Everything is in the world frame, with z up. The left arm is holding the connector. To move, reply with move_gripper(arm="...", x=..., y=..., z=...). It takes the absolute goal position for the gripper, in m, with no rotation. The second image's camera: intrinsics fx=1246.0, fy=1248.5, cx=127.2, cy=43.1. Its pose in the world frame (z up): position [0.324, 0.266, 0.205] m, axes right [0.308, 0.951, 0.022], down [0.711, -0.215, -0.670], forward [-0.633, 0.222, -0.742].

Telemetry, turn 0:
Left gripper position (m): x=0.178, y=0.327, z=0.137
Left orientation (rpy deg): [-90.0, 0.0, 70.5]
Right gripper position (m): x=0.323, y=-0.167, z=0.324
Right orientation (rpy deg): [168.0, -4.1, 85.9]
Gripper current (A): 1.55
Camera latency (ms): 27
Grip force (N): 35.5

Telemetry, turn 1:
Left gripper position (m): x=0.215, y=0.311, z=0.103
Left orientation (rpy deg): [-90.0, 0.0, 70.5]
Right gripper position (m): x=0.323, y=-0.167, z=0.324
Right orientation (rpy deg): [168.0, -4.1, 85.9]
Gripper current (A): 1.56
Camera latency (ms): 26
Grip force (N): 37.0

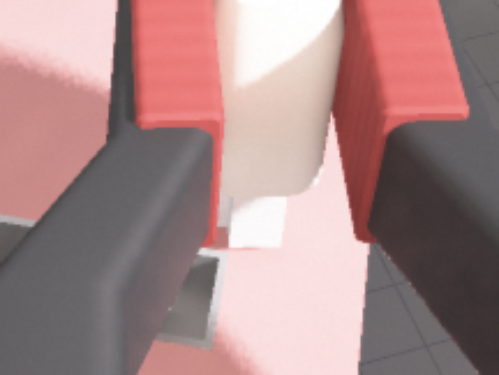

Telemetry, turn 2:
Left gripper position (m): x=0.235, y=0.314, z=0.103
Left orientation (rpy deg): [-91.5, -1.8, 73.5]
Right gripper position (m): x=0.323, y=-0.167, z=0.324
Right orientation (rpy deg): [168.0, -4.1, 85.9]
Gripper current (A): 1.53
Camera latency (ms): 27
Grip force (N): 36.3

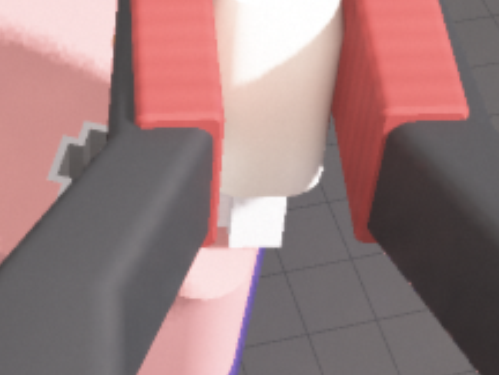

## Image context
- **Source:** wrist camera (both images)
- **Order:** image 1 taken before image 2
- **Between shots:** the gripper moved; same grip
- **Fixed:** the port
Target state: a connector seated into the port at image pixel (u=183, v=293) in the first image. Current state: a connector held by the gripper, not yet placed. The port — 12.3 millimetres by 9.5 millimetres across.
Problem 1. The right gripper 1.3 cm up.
move_gripper(arm="right", x=0.323, y=-0.167, z=0.337)
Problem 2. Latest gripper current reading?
1.53 A
